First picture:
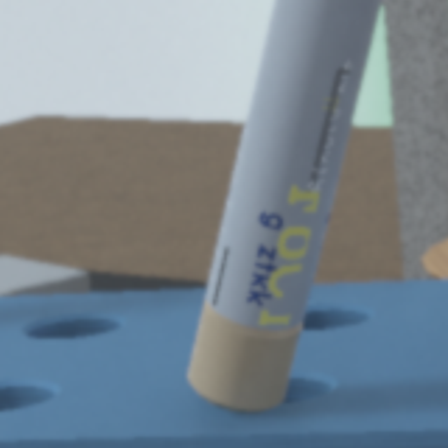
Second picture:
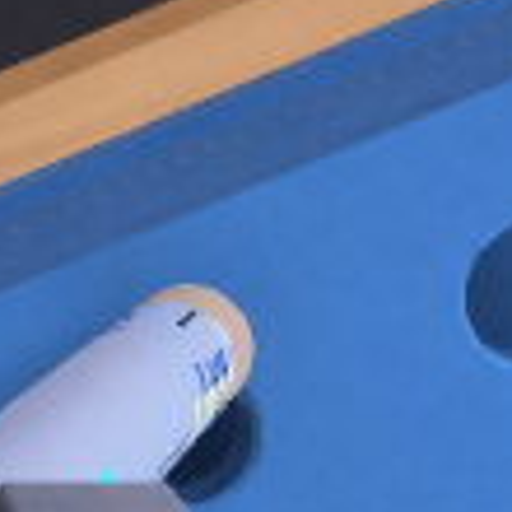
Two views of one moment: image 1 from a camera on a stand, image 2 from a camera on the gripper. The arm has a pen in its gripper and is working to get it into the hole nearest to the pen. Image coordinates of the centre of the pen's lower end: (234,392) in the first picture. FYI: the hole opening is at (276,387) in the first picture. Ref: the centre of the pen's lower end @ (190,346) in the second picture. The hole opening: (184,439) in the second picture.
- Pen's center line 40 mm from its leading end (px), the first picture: (318,40)
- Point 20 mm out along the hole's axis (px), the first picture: (260,206)
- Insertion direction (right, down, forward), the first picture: [0.09, 0.99, 0.14]
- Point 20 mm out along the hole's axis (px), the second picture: (232,503)
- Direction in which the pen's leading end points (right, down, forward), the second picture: [0.31, -0.25, 0.92]
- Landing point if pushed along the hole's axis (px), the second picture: (187,342)
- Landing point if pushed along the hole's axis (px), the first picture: (236,407)

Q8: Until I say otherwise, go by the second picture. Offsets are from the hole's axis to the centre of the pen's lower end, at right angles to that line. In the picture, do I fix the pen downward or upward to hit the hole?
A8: Fix it downward in the picture.

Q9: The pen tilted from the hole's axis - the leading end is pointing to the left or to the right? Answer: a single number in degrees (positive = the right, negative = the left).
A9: 21.0

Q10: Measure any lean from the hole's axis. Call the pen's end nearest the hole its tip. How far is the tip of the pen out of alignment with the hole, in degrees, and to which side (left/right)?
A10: 21.0 degrees, right
